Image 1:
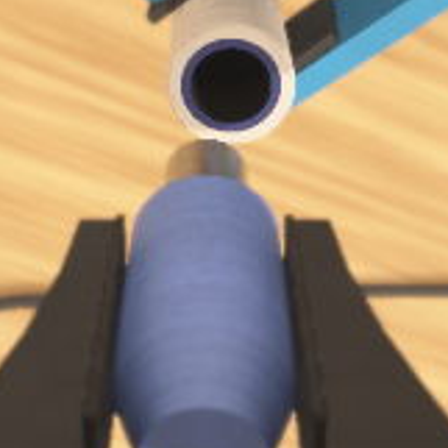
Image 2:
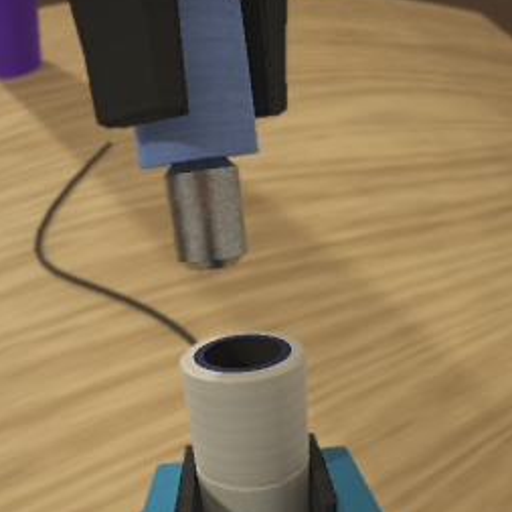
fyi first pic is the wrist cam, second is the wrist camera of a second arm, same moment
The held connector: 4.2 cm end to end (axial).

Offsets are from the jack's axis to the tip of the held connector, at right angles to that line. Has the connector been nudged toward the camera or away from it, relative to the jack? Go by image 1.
Away from it
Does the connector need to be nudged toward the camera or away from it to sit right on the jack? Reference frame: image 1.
Toward it
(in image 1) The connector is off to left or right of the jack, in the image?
Left
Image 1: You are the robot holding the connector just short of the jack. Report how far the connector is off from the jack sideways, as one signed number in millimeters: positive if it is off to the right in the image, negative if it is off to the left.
-3.3 mm
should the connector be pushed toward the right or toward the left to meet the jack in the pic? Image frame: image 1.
toward the right
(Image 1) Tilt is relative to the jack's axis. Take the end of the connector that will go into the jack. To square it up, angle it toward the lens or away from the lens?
Away from the lens
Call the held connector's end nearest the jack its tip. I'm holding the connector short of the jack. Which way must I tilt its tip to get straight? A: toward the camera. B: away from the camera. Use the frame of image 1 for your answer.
B
